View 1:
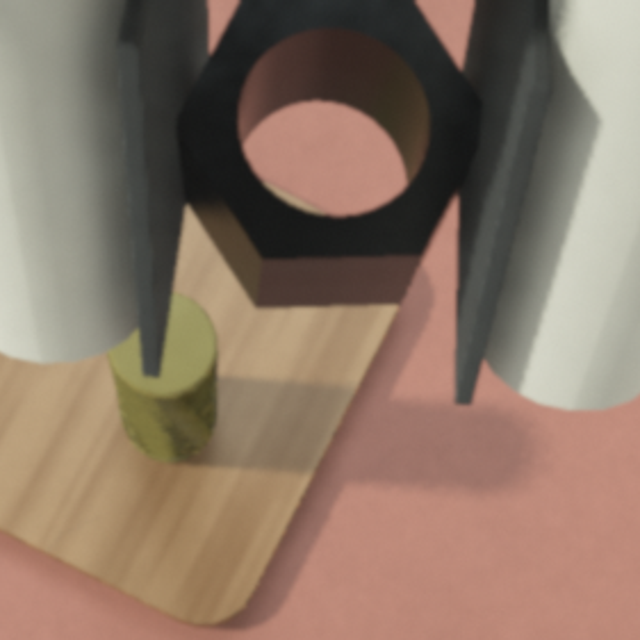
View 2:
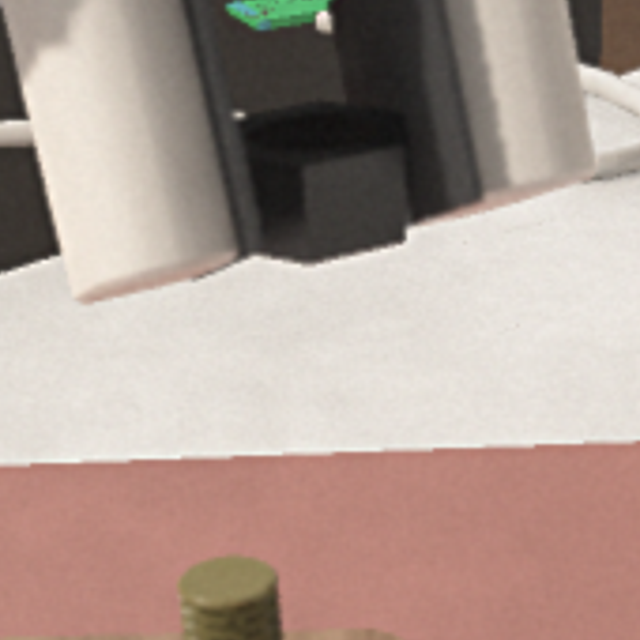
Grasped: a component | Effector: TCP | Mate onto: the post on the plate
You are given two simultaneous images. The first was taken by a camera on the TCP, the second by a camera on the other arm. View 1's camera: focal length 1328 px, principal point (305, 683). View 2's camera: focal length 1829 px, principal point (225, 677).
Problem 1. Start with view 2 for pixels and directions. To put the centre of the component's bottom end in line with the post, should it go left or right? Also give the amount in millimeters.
8.7 mm left
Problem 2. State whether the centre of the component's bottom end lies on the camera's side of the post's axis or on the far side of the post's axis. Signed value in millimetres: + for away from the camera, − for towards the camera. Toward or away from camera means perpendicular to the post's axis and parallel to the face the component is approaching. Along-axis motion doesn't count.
+2.0
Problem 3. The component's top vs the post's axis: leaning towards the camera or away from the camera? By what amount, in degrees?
2° towards
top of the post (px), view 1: (162, 342)
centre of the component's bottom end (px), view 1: (320, 185)
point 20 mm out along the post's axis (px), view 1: (151, 213)
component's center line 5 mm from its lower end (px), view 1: (330, 139)
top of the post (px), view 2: (227, 578)
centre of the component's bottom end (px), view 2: (316, 228)
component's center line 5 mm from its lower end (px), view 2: (312, 158)
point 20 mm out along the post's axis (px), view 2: (201, 330)
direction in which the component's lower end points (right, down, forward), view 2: [0.07, 0.83, 0.55]
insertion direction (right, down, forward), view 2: [0.09, 0.85, 0.52]
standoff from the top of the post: 25.9 mm
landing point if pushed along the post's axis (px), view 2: (338, 556)
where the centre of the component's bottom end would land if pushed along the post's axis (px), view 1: (289, 359)
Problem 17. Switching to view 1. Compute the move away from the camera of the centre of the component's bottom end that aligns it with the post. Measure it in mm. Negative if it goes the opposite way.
+0.7
